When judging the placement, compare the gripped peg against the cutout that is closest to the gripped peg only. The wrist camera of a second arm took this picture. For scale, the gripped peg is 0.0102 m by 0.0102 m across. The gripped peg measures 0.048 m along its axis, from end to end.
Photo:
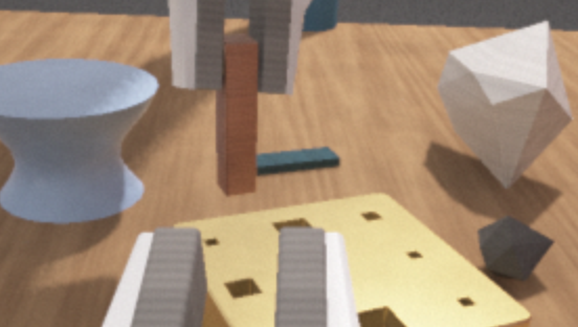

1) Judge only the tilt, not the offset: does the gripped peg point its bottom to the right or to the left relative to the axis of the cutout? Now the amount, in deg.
0 deg
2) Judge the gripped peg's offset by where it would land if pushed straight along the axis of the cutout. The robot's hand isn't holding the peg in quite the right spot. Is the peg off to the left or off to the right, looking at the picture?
It's off to the left.
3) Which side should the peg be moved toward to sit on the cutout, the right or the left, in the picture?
right
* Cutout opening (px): (243, 287)
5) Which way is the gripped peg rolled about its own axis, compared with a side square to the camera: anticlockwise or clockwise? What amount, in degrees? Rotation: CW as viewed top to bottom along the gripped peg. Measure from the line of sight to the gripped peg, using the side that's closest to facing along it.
Hard to tell from this view: somewhere between 1 deg clockwise and 30 deg anticlockwise. I'd look again from closer, or from another side.
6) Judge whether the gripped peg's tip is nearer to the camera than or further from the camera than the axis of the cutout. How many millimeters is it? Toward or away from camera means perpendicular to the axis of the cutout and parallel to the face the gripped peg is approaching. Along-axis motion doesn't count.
6.6 mm further
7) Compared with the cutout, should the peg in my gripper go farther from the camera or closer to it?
It should go closer to the camera.
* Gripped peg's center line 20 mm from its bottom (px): (236, 129)
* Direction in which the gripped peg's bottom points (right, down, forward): [-0.05, 0.85, 0.53]
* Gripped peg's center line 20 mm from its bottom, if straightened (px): (236, 129)
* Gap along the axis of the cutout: 33.5 mm
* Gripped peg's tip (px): (236, 189)
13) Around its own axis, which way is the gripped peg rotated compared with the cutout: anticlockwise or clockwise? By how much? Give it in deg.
Hard to tell from this view: somewhere between 18 deg clockwise and 12 deg anticlockwise. A closer look or another angle would help.
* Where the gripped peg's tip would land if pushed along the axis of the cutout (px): (236, 277)
